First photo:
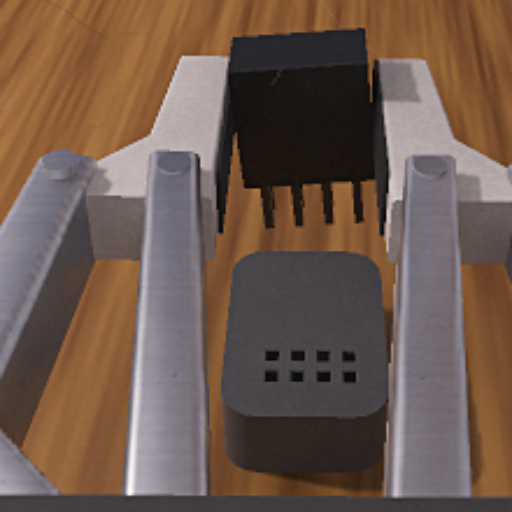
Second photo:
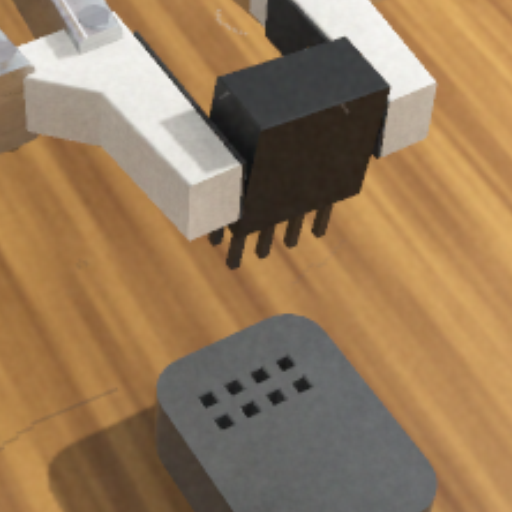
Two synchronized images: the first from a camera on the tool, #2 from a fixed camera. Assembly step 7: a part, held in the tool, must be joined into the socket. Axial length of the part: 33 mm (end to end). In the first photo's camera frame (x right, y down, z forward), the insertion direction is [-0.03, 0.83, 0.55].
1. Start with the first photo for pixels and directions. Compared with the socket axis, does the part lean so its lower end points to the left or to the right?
right

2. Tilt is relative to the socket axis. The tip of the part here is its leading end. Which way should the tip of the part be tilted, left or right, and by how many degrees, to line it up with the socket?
Left, 6 degrees

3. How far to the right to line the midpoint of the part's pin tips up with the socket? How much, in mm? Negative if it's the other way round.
0.1

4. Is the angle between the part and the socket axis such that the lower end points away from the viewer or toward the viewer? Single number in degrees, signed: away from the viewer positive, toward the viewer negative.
-2
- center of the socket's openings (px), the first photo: (311, 365)
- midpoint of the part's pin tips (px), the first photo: (314, 213)
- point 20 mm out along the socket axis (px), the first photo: (312, 292)
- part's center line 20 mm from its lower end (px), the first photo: (304, 116)
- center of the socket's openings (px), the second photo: (254, 391)
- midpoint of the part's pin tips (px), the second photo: (266, 237)
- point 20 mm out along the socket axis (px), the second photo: (261, 318)
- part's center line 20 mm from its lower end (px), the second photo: (289, 144)
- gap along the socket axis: 39.4 mm
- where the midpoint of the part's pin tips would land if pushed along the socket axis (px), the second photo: (253, 389)
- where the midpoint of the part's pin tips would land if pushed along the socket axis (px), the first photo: (310, 367)
